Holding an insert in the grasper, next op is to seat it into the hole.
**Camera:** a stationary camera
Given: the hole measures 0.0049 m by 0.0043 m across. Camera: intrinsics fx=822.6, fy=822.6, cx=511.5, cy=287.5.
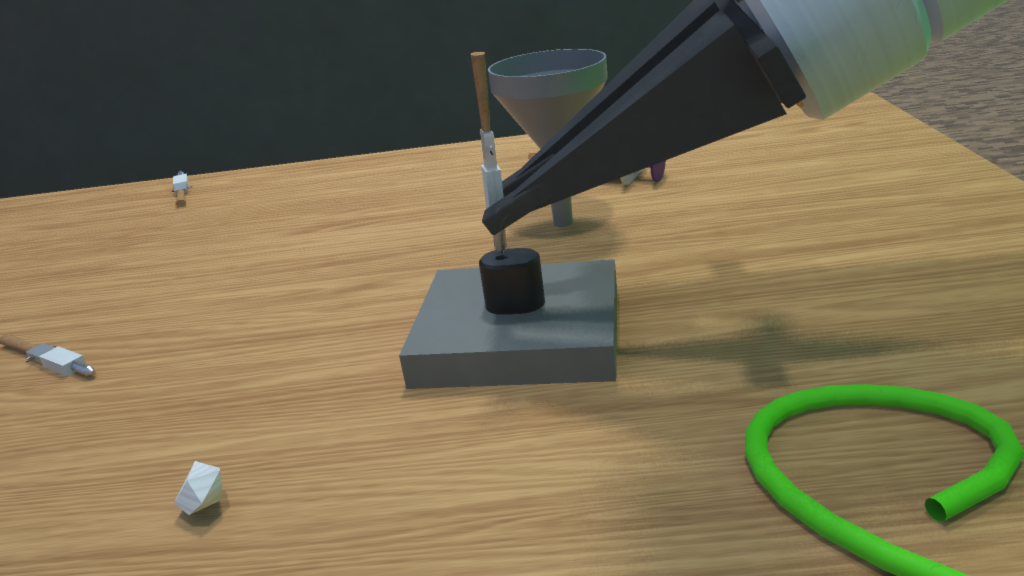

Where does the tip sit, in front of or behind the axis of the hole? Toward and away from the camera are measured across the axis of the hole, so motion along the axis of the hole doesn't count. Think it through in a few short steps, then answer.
Tip at (500, 252), hole at (500, 257)
Gap along the axis ≈ 3.8 mm
Pushed straight in, it lands at (501, 261)
Its miss has a component of 4.2 px toward the viewer
Scale that way ≈ 1.09 px/mm
Offset = 4.2 / 1.09 = 3.9 mm
Final answer: In front
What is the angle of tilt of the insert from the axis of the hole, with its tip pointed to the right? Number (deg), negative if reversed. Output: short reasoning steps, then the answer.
Tip at (500, 252)
50 mm back along its center line: (485, 121)
If it were straight, that would be at (481, 121)
The difference has a component of 3.6 px to the right
At about 2.88 px/mm, that's 3.6 / 2.88 = 1.2 mm
Its rear end leans asin(1.2 / 50) = 1° that way, so its tip points to the left
Final answer: -1
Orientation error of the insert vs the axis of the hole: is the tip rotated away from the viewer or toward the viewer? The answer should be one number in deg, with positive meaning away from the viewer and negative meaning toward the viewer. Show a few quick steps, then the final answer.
Tip at (500, 252)
50 mm back along its center line: (485, 121)
If it were straight, that would be at (481, 121)
The difference has a component of 0.2 px away from the viewer
At about 0.75 px/mm, that's 0.2 / 0.75 = 0.3 mm
Its rear end leans asin(0.3 / 50) = 0° that way
Final answer: 0
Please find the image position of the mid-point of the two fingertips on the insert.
(491, 212)
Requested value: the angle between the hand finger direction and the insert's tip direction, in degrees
60°
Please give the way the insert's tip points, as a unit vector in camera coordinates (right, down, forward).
[0.10, 0.89, 0.44]
